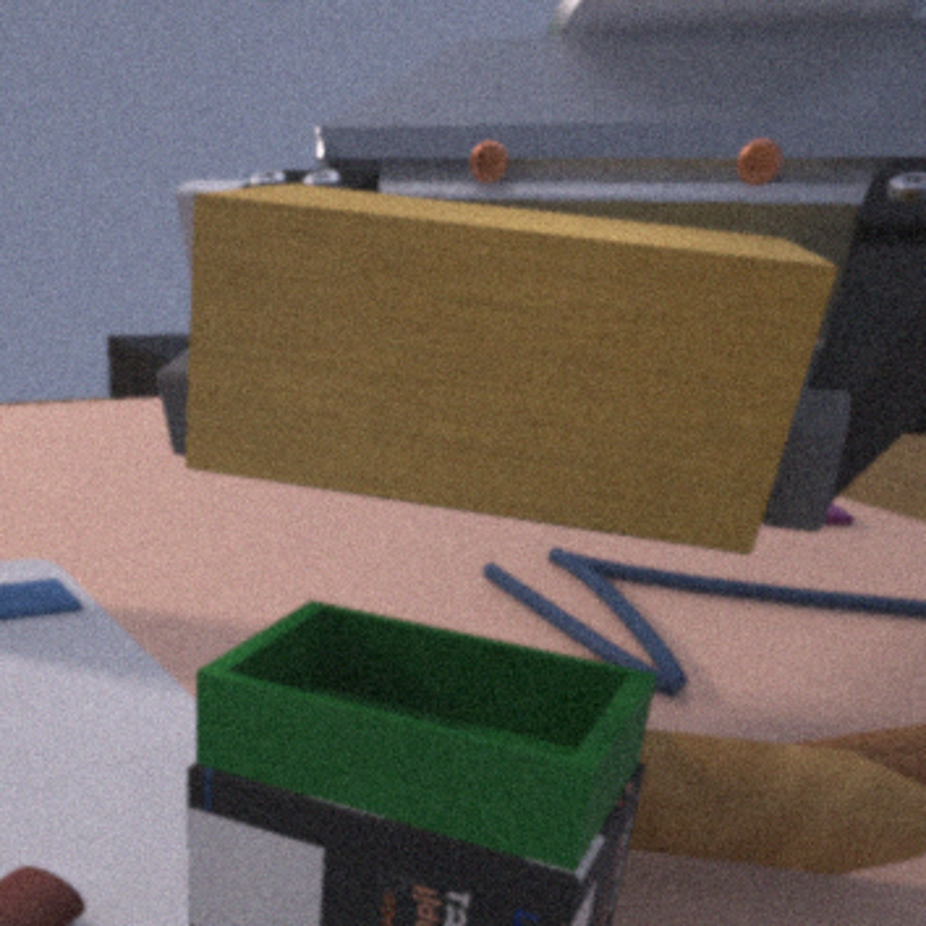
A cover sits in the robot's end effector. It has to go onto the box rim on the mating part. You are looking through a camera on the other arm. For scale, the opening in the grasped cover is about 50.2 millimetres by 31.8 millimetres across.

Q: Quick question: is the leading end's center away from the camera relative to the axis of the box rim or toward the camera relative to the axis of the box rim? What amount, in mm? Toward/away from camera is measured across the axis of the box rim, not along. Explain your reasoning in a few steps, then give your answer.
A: Leading end at (476,467), box rim at (431,672)
Gap along the axis ≈ 26.8 mm
Pushed straight on, it lands at (450,693)
Its miss has a component of 19.2 px toward the camera
Scale that way ≈ 3.21 px/mm
Offset = 19.2 / 3.21 = 6.0 mm
=> 6.0 mm toward
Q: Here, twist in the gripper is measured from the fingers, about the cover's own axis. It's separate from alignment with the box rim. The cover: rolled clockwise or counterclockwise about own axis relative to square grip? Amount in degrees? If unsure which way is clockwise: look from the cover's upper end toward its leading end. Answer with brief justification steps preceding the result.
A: Across its leading end, its midline runs from (236,431) to (734,505)
Square in the fingers, that would run from (258,421) to (731,521)
So it's rolled about 14° counterclockwise
=> 14 degrees counterclockwise
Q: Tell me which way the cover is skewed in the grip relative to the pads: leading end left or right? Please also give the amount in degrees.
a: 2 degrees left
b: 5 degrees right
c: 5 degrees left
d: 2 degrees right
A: c
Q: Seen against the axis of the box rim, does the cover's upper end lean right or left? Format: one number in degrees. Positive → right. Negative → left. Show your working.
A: Leading end at (476,467)
20 mm back along its center line: (509,264)
If it were straight, that would be at (500,263)
The difference has a component of 9.8 px right
At about 10.14 px/mm, that's 9.8 / 10.14 = 1.0 mm
Its upper end leans asin(1.0 / 20) = 3° that way, so its leading end points left
=> +3
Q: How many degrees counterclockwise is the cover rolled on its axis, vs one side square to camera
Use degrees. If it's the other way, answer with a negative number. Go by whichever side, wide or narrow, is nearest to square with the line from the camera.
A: -4
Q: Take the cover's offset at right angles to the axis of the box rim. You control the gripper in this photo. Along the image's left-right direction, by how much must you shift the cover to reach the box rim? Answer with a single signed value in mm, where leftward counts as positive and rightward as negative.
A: +2.6 mm
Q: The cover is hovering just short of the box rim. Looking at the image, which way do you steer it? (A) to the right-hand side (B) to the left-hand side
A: B
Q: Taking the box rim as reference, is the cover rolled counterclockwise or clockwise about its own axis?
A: counterclockwise
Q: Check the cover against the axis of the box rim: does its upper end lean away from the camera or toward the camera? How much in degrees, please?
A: 1 degree toward
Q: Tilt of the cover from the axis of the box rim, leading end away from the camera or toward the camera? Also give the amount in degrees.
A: 1 degree away
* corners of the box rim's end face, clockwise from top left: (195,671), (311,599), (657,673), (594,771)
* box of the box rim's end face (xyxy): [195, 599, 657, 771]
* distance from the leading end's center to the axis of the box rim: 6.5 mm
